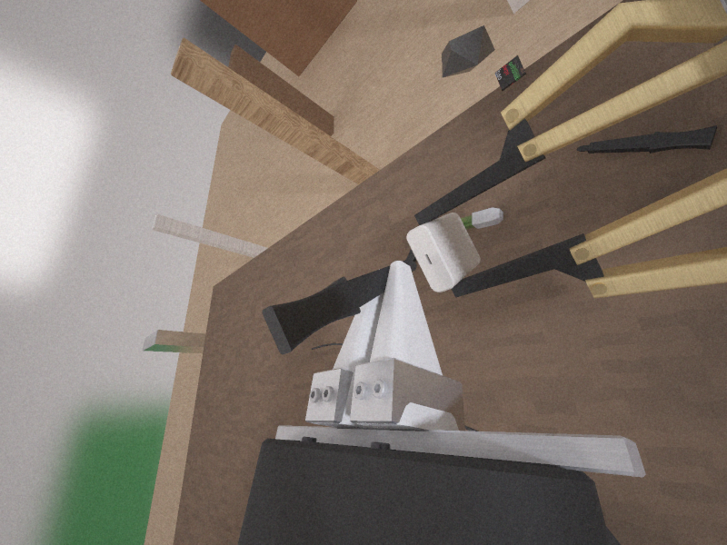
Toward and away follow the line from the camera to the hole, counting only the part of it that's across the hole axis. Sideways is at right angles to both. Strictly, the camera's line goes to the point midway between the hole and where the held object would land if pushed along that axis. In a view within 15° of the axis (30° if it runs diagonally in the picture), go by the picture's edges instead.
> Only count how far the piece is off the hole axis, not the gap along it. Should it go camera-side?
Yes.
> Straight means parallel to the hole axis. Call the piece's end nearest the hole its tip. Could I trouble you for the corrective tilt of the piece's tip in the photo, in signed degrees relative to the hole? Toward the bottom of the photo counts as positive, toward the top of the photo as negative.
-3.2°
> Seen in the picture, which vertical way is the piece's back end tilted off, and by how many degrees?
Up, 3.2°
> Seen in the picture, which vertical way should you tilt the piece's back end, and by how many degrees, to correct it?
Down, 3.2°
